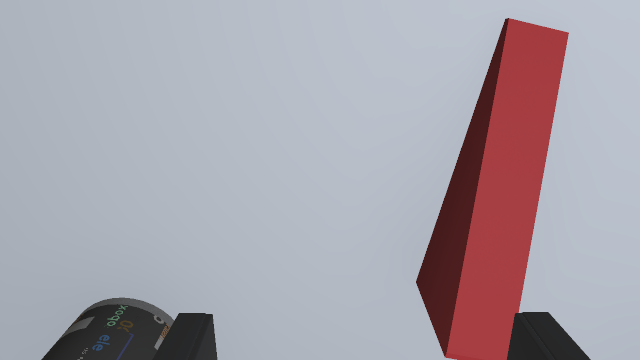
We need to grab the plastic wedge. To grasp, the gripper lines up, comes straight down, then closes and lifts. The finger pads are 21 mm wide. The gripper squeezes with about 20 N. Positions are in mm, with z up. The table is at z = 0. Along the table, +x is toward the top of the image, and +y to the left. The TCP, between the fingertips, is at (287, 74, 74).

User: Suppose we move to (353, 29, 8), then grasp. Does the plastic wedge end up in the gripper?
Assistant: Yes.

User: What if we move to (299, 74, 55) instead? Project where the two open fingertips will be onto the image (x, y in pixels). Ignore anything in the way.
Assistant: (229, 262) and (485, 261)
